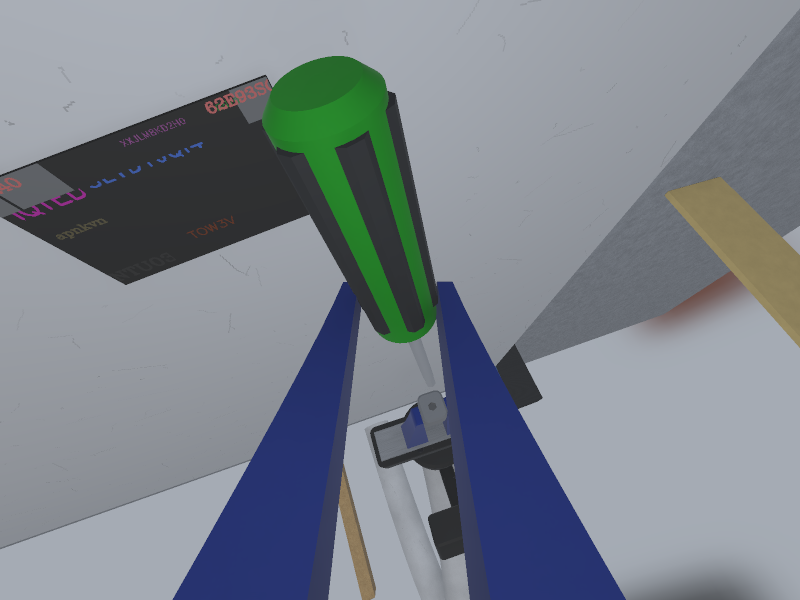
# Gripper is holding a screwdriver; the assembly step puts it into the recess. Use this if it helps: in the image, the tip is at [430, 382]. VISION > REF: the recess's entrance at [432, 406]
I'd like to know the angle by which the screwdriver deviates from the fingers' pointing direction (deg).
70 deg

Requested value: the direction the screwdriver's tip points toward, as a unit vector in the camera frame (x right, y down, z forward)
[0.20, 0.52, 0.83]

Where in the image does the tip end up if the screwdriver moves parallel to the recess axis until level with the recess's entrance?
[429, 407]

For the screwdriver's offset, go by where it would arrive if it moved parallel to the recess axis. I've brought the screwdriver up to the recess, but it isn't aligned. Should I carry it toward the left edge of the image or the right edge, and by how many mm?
The right edge, 1.5 mm

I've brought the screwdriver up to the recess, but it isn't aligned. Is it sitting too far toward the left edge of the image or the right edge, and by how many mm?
The left edge, 1.5 mm

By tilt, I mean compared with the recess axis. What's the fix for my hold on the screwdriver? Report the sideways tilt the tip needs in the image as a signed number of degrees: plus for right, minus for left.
-8°

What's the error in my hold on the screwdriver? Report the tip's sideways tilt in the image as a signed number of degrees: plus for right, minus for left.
8°

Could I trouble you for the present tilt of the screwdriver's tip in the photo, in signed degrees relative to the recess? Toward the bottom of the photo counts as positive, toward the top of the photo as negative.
+6°

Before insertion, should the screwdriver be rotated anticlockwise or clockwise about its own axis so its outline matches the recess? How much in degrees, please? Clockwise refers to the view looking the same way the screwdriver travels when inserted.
Can't tell exactly from this view: somewhere between 15 deg clockwise and 15 deg anticlockwise. I'd look again from closer, or from another side.

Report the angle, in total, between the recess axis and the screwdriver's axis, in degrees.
10 deg
